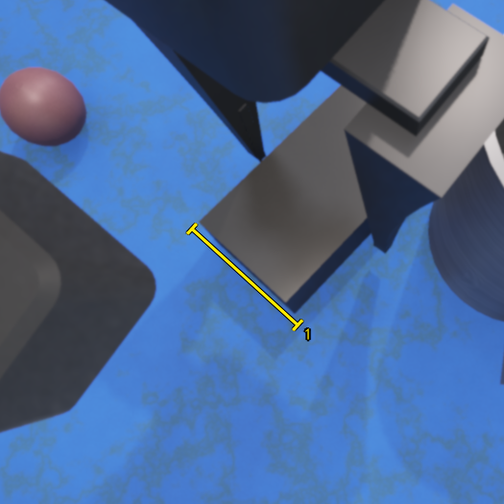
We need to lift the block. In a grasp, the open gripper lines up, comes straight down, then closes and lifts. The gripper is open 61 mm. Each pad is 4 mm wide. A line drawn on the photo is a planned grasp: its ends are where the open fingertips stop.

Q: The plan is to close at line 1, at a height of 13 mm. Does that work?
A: No
